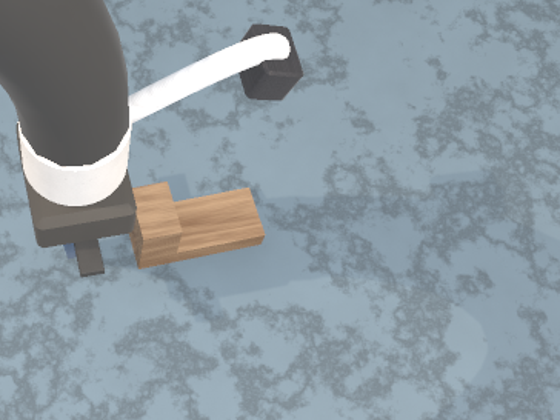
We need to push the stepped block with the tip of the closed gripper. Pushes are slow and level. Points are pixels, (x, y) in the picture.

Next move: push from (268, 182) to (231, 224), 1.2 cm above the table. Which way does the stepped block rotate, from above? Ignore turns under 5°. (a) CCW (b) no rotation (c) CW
c
